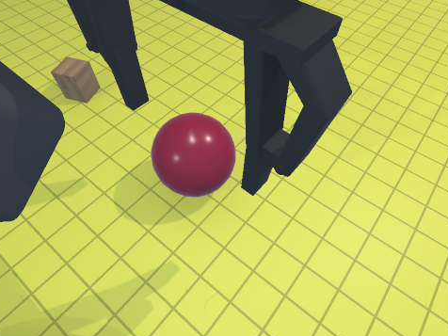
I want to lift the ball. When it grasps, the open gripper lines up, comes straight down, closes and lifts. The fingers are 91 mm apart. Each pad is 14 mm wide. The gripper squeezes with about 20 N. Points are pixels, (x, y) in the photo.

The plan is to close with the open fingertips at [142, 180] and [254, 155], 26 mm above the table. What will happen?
It's held firmly, and lifts cleanly.
